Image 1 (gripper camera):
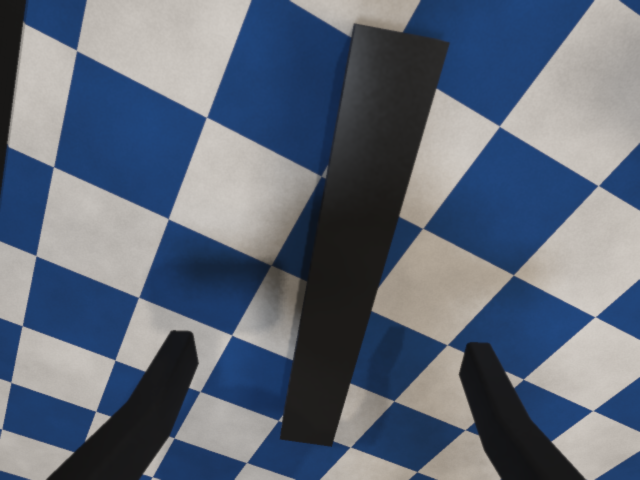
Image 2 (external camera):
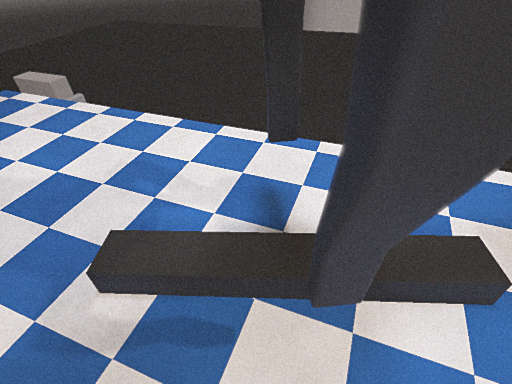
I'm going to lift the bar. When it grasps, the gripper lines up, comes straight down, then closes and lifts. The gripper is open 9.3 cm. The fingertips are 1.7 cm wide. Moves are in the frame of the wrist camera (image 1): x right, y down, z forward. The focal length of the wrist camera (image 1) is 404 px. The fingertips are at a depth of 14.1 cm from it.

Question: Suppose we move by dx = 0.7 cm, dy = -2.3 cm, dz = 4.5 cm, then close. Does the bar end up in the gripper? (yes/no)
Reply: yes

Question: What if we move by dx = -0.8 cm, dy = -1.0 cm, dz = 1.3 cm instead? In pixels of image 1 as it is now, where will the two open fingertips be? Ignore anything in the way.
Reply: [186, 312] and [429, 321]

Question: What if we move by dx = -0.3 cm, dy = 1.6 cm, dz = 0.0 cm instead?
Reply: [188, 395] and [454, 406]

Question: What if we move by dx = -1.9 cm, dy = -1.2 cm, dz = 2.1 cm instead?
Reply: [164, 304] and [395, 313]

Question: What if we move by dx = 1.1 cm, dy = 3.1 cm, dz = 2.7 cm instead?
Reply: [241, 406] and [465, 416]

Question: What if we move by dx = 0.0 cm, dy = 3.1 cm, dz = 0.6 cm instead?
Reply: [200, 430] and [456, 442]

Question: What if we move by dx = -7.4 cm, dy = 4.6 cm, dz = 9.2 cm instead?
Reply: [118, 384] and [277, 391]

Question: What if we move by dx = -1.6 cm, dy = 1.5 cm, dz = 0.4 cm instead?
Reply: [155, 385] and [413, 396]
